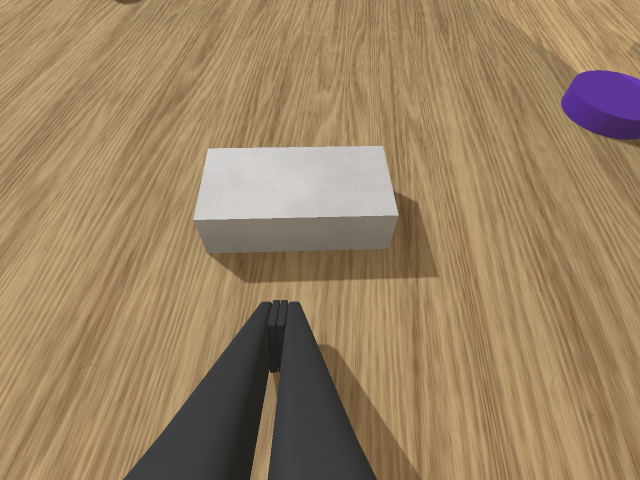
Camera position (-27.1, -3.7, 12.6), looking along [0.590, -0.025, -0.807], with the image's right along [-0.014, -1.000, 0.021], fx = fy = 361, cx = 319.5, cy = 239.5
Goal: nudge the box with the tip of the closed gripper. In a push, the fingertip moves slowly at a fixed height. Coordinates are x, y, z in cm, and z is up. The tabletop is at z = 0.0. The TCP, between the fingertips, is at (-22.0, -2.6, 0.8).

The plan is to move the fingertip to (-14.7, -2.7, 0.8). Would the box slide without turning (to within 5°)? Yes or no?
No
